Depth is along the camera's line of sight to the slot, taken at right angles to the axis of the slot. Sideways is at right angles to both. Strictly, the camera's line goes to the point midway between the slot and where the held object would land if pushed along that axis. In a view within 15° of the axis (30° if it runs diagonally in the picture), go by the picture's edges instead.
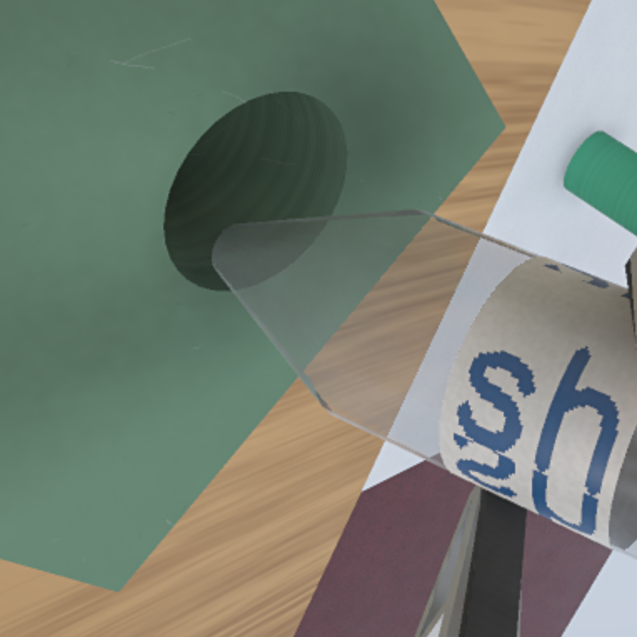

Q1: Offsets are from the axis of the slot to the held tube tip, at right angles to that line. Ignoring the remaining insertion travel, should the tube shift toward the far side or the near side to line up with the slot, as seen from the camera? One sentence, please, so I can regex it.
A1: It should shift toward the far side.
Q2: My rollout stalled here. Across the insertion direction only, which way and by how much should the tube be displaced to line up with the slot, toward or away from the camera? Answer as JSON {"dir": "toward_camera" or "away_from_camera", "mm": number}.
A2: {"dir": "away_from_camera", "mm": 2.8}
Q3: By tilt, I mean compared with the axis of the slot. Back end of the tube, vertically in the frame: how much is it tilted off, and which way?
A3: 11.6°, up
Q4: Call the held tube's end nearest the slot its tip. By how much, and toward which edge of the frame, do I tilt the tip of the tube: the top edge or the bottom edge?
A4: 11.6° toward the top edge
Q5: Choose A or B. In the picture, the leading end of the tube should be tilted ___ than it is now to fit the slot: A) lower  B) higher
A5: B
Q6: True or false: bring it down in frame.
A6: False
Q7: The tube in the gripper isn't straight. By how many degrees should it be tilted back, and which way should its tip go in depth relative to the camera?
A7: 3.7°, tip away from the camera
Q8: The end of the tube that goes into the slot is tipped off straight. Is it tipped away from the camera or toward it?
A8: toward
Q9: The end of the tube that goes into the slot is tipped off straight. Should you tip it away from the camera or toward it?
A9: away
